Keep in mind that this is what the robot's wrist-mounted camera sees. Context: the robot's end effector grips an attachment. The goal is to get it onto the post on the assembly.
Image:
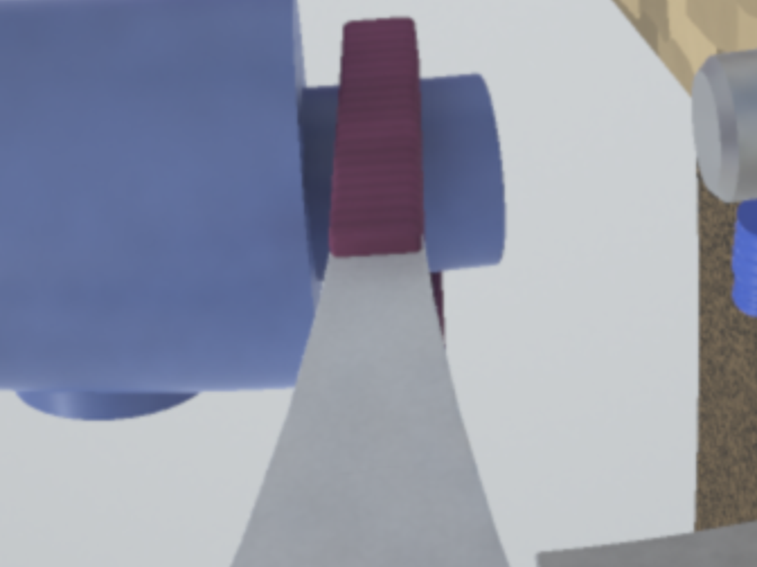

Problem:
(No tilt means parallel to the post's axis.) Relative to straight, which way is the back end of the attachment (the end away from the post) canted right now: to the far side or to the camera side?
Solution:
Camera side
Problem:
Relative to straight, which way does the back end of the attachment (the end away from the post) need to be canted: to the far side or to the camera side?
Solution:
Far side
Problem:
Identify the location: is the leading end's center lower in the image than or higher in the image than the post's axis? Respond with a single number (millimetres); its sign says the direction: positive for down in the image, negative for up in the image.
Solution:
+1.8
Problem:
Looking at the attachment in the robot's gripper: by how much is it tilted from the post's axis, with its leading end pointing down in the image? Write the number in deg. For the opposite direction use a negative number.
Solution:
-1
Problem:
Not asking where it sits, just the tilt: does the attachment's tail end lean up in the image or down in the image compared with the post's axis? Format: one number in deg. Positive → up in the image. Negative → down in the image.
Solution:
-1
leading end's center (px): (488, 169)
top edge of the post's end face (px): (698, 70)
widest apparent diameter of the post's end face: 121 px
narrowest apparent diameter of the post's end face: 26 px
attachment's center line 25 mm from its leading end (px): (308, 184)
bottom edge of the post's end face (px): (711, 191)
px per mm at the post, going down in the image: 6.9
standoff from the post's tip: 31.5 mm
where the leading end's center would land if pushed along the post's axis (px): (708, 143)
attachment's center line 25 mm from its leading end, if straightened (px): (310, 181)
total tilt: 7 degrees
